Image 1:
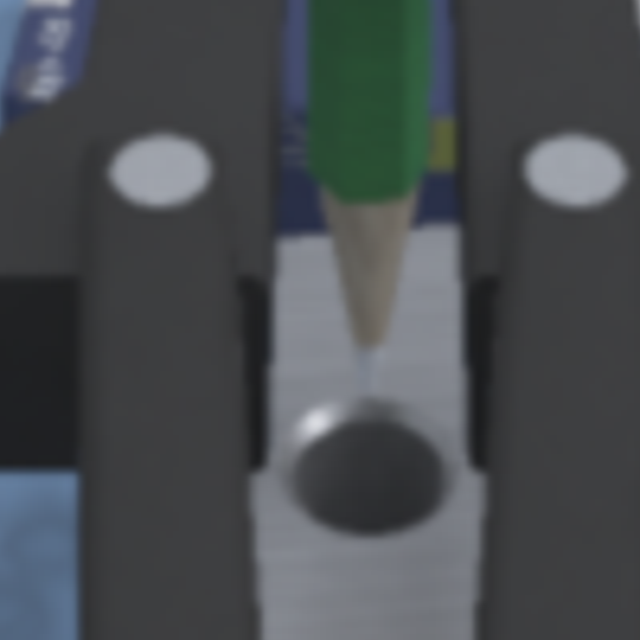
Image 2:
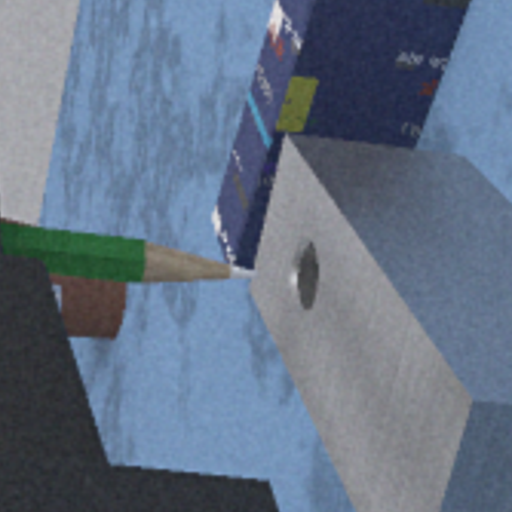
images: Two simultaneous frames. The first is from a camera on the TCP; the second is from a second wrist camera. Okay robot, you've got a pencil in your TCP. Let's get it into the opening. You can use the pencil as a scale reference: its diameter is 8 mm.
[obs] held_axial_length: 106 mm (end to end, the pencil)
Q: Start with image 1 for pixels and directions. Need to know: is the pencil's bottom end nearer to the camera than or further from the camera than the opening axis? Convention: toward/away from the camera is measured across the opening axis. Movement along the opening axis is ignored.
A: Nearer

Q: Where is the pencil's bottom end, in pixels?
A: [369, 390]

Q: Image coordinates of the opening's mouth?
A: [369, 466]

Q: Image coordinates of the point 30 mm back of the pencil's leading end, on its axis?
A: [369, 32]

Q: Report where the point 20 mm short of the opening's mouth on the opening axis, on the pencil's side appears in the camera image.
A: [369, 239]

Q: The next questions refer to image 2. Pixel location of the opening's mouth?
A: [303, 276]

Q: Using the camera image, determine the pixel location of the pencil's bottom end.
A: [257, 275]

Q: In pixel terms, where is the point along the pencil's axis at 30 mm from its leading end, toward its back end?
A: [73, 253]

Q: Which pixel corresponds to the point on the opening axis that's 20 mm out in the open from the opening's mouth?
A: [182, 262]

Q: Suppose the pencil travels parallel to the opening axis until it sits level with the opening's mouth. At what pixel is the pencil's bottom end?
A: [305, 280]

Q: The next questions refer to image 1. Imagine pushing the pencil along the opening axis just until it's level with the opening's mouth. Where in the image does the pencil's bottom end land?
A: [369, 477]
